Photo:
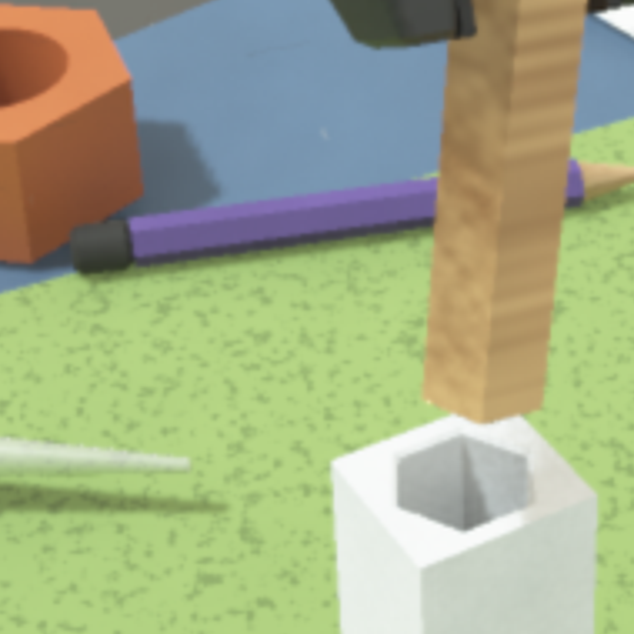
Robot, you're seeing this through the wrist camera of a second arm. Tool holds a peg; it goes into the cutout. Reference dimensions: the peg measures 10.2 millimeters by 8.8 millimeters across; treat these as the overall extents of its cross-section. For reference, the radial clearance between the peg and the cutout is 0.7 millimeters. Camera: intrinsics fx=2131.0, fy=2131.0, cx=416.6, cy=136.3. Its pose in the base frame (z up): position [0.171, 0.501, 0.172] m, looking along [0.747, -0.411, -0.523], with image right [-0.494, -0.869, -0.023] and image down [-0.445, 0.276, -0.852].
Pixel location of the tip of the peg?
[482, 390]
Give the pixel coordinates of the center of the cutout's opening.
[462, 478]
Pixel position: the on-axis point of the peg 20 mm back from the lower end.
[503, 158]
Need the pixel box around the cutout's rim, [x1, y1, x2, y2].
[396, 432, 529, 526]
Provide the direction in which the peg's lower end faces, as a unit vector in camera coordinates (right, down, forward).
[-0.06, 0.86, 0.50]
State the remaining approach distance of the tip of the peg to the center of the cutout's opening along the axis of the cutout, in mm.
11.0 mm
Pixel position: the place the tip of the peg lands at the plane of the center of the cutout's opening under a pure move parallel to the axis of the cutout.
[483, 503]
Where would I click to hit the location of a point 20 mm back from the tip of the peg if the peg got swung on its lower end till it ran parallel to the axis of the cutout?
[480, 162]
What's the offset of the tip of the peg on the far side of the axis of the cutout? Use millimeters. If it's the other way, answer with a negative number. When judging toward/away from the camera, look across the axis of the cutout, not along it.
-3.0
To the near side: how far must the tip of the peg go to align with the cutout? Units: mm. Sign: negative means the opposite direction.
-3.0
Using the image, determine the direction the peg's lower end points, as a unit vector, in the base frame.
[0.02, 0.08, -1.00]
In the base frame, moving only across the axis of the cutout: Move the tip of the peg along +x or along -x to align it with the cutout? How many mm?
+x, 3.4 mm
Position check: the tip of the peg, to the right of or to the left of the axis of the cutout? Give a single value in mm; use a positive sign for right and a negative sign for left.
1.5
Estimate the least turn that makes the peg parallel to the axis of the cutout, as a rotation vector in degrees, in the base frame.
[-5, 1, 0]
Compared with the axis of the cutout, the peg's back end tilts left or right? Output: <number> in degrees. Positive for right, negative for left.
5
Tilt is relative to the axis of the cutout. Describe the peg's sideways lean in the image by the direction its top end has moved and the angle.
Right, 5°
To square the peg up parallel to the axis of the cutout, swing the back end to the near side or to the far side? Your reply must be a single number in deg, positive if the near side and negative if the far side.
2
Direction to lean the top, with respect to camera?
Toward the camera.
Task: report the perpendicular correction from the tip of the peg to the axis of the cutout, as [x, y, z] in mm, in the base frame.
[3.4, -0.2, 0.0]
